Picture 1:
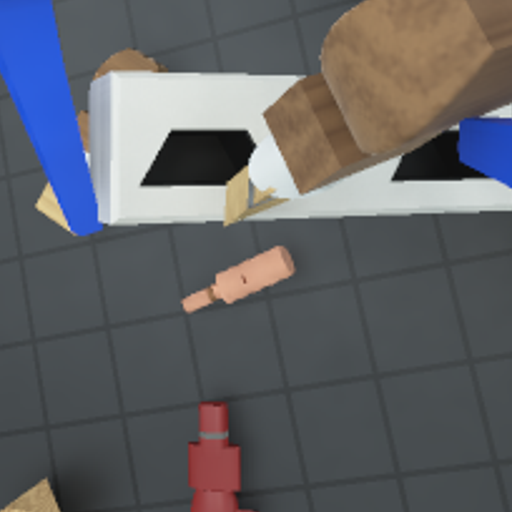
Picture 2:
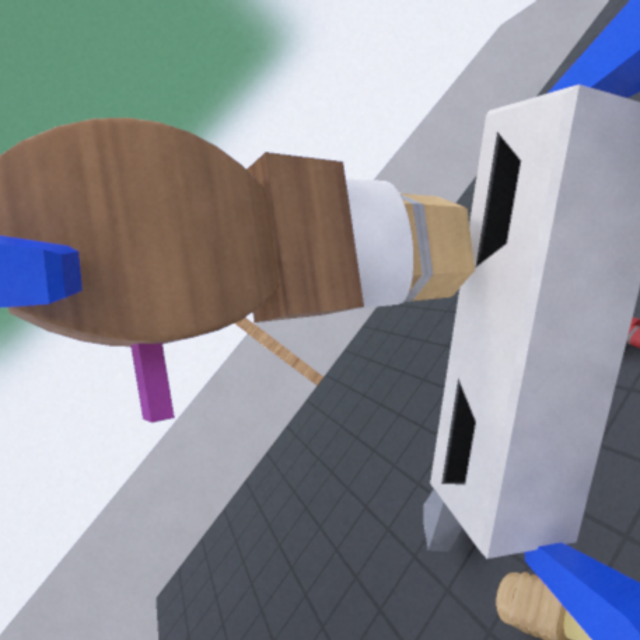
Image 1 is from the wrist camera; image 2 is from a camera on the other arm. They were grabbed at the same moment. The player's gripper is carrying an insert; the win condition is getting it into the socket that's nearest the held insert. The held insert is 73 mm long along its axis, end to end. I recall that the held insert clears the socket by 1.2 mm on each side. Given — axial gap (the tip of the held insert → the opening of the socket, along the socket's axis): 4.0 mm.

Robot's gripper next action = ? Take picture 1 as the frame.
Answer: Swing the insert's rear end 19 degrees toward the bottom of the picture and 3 degrees toward the viewer, pivoting on its tip. Turn it 18 degrees clockwise, as seen from its rear end. Shift the insert 6.0 mm toward the top of the picture and 9.1 mm toward the viewer. Then guide it straight in.
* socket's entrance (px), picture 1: (210, 157)
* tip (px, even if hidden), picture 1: (262, 190)
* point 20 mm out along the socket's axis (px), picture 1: (246, 155)
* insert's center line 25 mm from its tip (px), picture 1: (324, 144)
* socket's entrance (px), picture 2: (499, 202)
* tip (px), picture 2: (459, 243)
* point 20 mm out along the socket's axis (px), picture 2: (404, 187)
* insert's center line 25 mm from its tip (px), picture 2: (359, 243)
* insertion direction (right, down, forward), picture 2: [0.92, 0.02, 0.39]
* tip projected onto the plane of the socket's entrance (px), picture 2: (476, 245)
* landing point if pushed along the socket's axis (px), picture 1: (254, 190)

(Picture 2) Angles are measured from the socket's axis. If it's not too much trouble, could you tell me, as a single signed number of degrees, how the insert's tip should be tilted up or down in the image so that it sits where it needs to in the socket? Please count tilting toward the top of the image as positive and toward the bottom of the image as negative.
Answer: -4°

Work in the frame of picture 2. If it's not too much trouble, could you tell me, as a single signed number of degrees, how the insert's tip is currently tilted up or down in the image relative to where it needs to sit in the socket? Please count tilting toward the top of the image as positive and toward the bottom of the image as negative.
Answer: +4°
